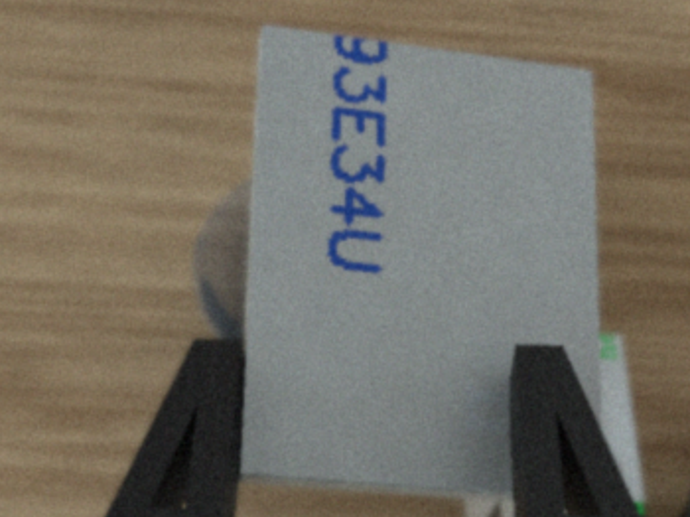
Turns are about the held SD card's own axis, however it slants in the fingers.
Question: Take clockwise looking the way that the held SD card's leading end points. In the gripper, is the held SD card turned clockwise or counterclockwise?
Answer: Clockwise
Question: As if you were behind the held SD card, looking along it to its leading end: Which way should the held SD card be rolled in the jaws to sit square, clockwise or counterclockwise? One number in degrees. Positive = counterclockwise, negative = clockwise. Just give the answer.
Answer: 12
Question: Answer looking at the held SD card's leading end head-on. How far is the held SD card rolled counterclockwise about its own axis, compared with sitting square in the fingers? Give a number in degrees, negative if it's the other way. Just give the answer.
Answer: 12
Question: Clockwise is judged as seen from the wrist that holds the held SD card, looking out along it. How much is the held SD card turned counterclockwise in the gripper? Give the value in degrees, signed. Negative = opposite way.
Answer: -12
